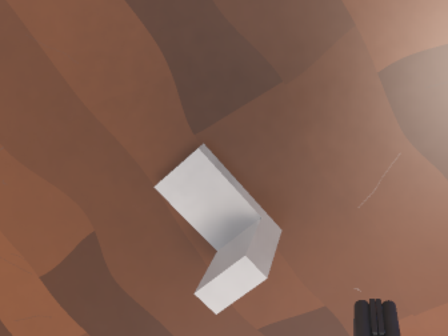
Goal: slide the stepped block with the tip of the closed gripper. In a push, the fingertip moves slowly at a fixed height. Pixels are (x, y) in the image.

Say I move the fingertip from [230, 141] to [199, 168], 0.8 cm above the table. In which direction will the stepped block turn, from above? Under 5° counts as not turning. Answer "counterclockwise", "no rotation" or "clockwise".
counterclockwise
